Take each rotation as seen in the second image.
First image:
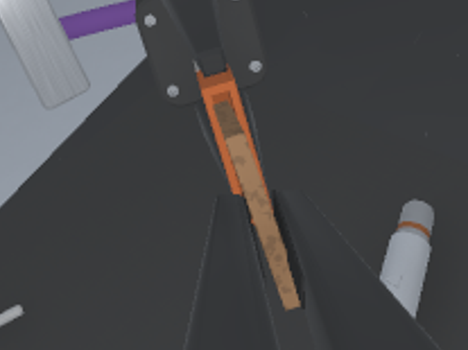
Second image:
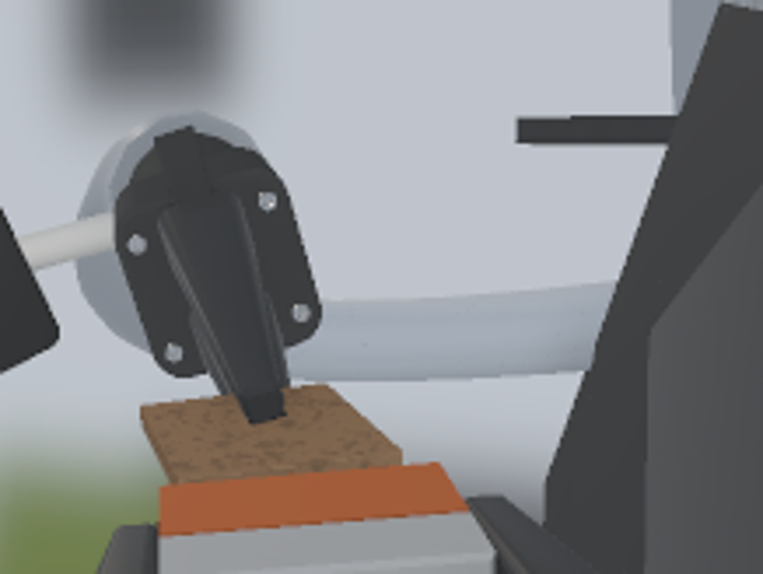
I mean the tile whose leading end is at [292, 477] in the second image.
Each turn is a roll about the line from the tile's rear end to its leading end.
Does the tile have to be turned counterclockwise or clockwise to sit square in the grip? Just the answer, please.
counterclockwise
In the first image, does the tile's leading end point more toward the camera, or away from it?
away
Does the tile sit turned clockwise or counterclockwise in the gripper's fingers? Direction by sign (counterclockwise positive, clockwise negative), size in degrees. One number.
-15
